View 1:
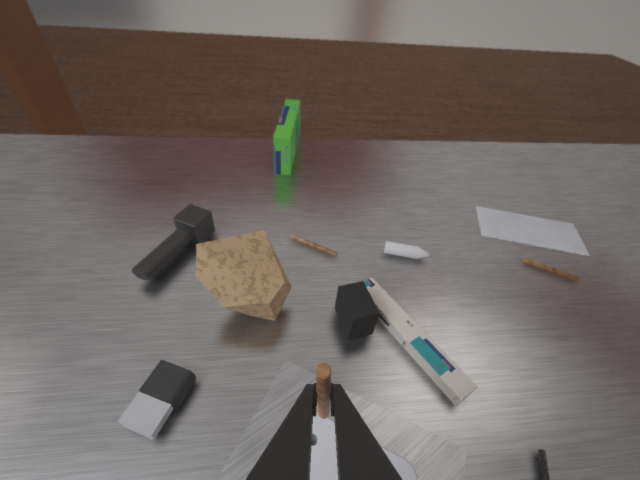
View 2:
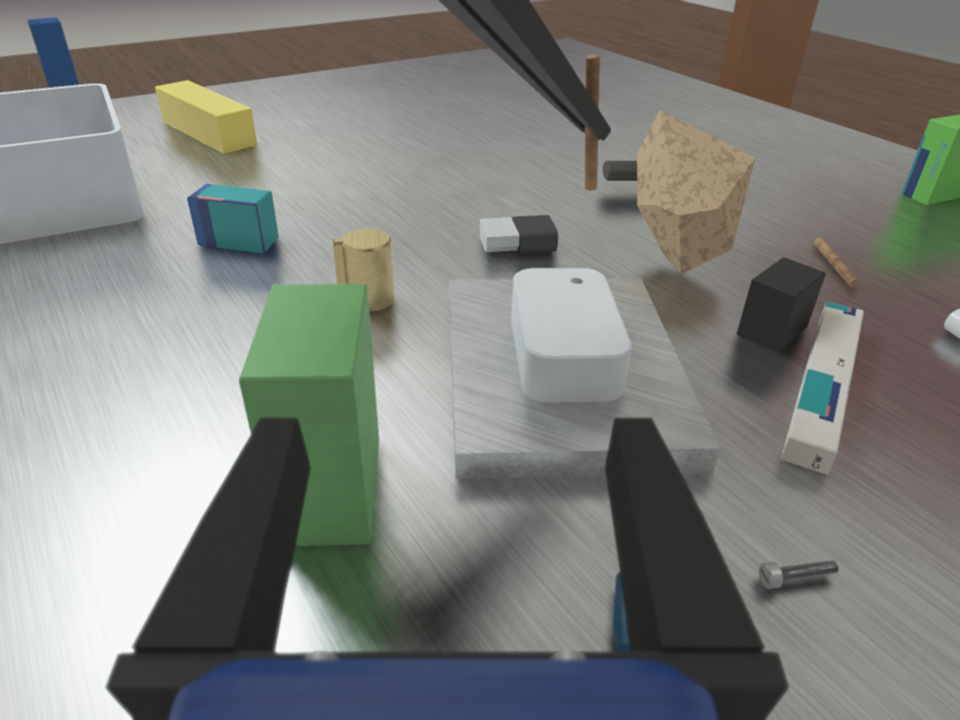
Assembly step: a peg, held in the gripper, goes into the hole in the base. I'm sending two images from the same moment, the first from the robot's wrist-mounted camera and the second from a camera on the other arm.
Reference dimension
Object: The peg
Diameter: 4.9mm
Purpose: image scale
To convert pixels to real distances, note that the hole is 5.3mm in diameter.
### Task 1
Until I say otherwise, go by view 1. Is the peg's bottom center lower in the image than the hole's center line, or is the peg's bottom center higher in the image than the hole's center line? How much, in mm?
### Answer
0.6 mm lower
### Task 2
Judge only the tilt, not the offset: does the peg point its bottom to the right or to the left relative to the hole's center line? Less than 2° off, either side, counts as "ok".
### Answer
Right
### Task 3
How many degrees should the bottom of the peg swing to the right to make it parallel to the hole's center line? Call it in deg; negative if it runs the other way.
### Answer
-4
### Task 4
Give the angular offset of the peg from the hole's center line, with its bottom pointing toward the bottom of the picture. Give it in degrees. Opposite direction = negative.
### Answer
-4
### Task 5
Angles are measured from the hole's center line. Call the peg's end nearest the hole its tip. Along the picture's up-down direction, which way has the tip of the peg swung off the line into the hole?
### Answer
Upward
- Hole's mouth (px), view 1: (312, 439)
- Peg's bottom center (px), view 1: (323, 412)
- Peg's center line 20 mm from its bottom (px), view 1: (323, 397)
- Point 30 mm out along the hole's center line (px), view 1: (315, 419)
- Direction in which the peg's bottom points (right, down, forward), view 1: [0.01, 0.67, 0.74]
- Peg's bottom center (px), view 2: (590, 188)
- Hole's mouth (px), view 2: (577, 280)
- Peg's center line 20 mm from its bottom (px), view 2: (591, 135)
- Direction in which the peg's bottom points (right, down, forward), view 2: [0.07, 0.83, 0.56]
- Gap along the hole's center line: 41.3 mm
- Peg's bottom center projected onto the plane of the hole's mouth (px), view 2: (579, 283)
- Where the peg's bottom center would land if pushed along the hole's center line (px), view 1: (317, 441)
